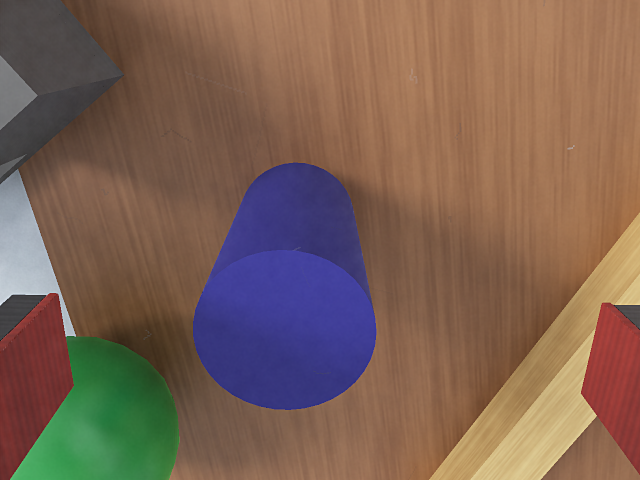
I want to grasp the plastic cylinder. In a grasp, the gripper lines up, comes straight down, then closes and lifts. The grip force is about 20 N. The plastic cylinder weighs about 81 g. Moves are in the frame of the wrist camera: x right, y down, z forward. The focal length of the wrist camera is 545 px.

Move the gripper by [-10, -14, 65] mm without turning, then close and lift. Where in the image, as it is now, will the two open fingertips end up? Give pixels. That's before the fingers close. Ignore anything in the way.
[134, 254] and [451, 259]

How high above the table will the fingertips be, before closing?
24 mm

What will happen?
It's held firmly, and lifts cleanly.
